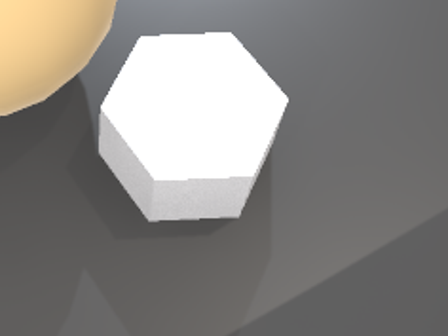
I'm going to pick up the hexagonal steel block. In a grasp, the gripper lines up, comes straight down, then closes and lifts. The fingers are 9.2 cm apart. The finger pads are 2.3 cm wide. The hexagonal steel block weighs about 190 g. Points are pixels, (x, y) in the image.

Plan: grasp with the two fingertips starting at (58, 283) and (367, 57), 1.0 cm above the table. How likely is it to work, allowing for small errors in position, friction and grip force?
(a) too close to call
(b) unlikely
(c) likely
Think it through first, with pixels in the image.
Way in: clear.
The fingers overlap it by 1.2 cm from their tips.
Width at the pads: 3.6 cm
Once gripped, the pads press on it head-on.
Weight: about 190 g
Center of mass: (189, 126), 1.0 cm horizontally from the middle of where it's gripped
The pads can hold that.
Answer: c
